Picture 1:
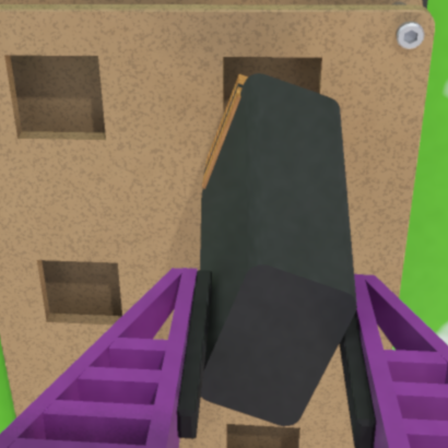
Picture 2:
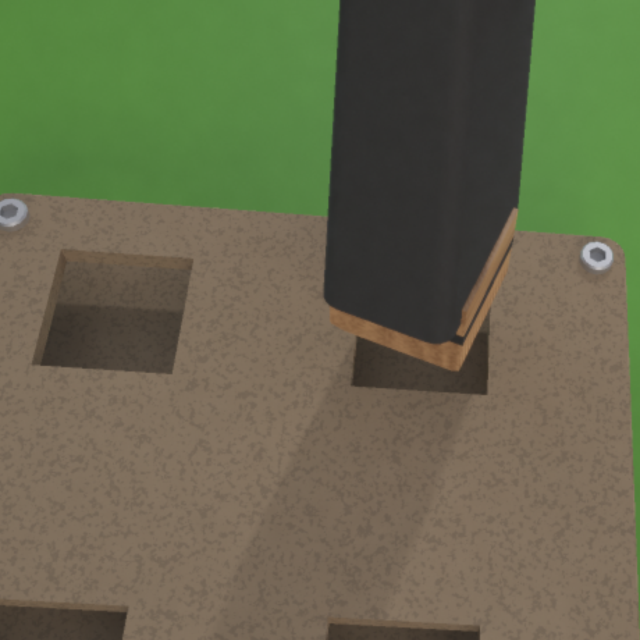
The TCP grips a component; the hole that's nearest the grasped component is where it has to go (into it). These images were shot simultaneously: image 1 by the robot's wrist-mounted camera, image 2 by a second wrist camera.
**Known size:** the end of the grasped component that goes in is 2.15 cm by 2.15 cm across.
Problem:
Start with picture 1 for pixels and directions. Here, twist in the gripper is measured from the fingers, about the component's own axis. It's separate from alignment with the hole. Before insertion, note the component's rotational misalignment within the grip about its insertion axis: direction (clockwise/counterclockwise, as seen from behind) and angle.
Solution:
Clockwise, 20°
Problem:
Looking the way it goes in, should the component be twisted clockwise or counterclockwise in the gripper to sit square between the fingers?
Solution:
It should be twisted counterclockwise in the gripper.
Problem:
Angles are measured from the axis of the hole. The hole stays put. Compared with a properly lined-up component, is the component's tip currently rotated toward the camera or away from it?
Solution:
The tip is rotated 7° away from the camera.
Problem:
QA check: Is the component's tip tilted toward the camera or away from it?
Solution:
The tip is tilted 7° away from the camera.
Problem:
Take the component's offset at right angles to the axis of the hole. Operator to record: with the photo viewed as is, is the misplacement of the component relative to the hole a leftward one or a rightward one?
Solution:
Leftward
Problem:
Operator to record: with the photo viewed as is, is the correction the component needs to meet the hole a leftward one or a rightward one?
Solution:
Rightward
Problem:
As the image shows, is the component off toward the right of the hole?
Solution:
No
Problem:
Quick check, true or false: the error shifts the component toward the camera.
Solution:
False
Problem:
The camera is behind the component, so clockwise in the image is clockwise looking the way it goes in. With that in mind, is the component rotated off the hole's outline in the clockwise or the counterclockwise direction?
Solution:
It's rotated off in the clockwise direction.
